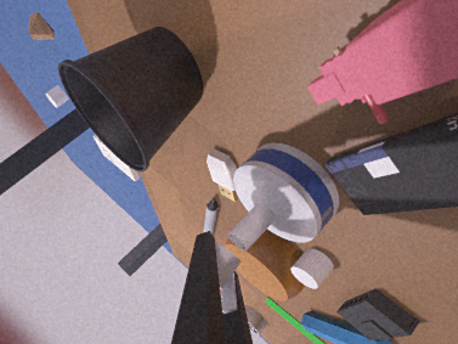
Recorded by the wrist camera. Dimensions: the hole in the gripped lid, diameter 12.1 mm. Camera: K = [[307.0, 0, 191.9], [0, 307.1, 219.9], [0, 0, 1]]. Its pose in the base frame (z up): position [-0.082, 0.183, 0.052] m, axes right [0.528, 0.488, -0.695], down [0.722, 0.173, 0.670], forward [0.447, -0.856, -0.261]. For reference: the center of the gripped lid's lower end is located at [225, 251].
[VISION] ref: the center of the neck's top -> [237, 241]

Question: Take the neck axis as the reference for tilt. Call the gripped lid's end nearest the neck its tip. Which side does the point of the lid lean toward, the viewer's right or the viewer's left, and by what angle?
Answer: The viewer's left, 8°
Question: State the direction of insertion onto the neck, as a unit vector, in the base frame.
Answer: [0.00, 0.00, -1.00]
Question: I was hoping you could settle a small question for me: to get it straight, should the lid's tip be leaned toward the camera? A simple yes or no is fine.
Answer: No
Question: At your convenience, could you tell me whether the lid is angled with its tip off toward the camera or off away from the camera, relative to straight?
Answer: Toward
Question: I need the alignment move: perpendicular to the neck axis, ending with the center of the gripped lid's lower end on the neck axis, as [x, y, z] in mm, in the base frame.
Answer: [-5.0, 8.4, 0.0]
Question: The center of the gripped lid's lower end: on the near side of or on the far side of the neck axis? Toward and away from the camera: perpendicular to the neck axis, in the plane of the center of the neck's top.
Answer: far side
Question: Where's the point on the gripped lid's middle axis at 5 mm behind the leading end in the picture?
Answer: [219, 260]
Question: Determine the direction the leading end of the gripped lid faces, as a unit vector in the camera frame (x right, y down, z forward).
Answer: [0.59, -0.79, 0.15]
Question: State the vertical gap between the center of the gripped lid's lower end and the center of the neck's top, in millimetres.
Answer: 4
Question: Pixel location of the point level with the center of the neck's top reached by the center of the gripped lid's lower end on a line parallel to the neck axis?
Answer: [231, 245]
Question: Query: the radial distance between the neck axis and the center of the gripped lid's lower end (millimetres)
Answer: 10
